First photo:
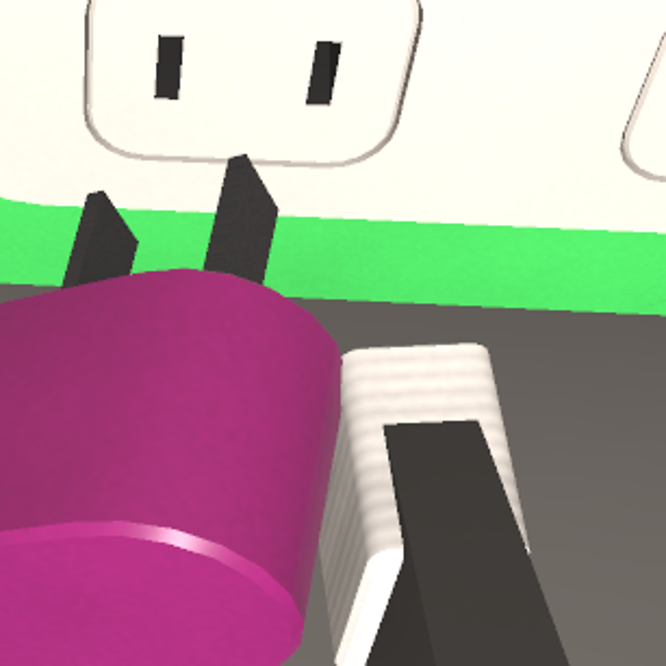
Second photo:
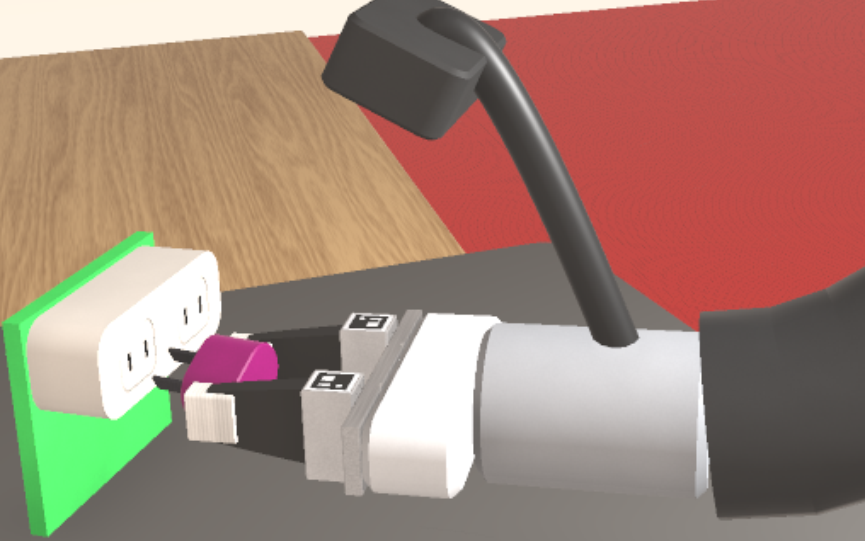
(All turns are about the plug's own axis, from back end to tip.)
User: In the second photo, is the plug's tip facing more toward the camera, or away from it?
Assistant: away

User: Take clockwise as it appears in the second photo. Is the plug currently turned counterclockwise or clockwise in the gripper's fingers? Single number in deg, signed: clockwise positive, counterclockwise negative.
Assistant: -30

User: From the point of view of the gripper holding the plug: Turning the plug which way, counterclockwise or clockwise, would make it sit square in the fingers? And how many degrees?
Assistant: 30° clockwise
